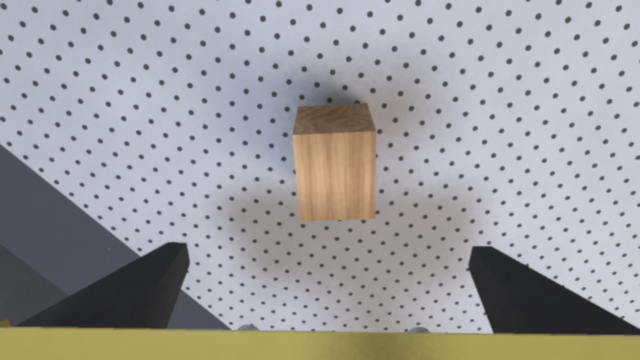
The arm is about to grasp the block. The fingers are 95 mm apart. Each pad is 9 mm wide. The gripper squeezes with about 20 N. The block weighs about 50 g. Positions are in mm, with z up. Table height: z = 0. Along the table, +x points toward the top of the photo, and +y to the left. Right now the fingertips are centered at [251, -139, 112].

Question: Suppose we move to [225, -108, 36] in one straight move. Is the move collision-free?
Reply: No.
